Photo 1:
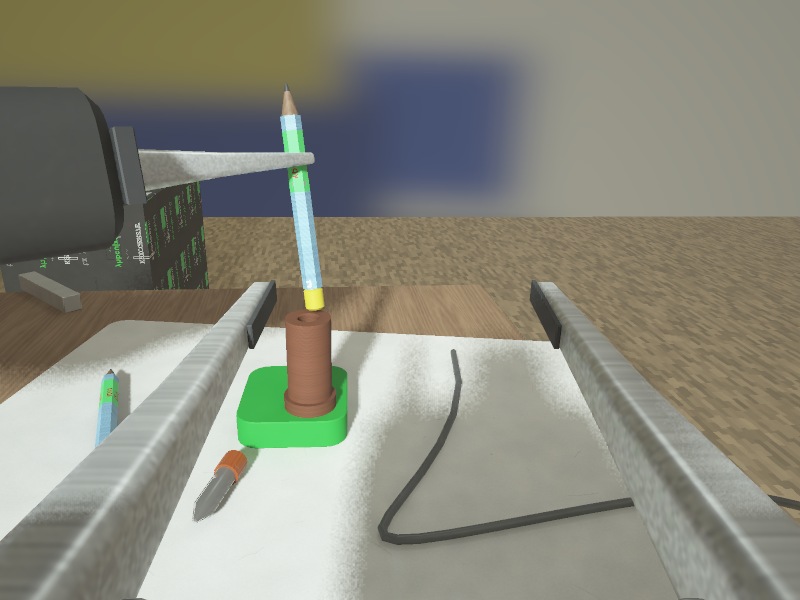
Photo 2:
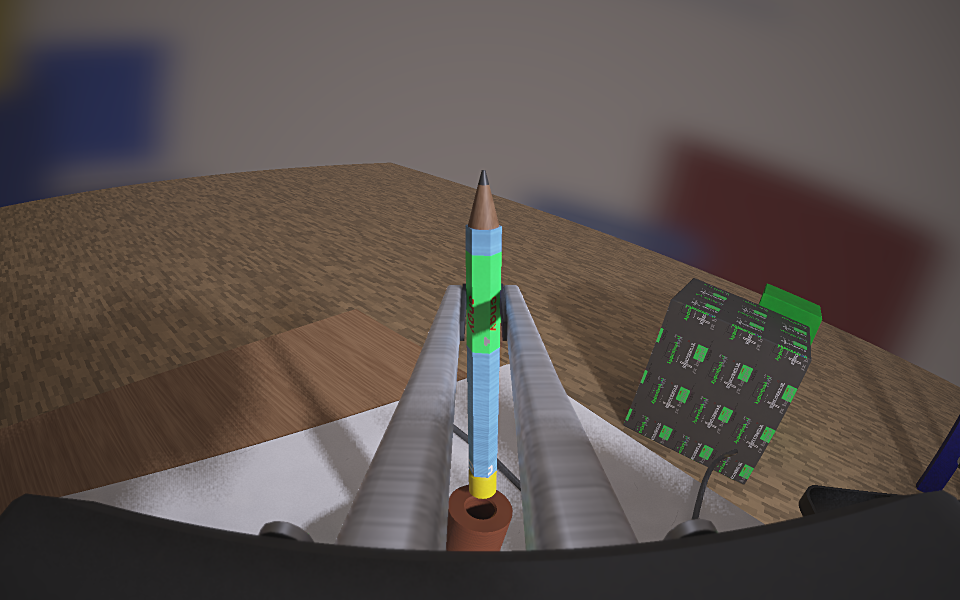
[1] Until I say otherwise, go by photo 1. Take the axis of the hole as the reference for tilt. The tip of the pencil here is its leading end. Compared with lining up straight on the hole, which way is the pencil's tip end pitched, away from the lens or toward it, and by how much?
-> Toward the lens, 8.8°

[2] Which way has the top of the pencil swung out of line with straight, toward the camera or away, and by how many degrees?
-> Away from the camera, 8.8°

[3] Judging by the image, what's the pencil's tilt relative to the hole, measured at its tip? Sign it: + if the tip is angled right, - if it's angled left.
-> 6.0°

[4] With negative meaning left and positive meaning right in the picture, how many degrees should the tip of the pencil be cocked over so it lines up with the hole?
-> -6.0°

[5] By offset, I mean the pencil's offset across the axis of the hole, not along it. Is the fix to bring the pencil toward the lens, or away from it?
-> Toward the lens, 2.5 mm.

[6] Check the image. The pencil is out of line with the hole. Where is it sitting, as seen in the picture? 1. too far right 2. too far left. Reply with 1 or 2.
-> 1
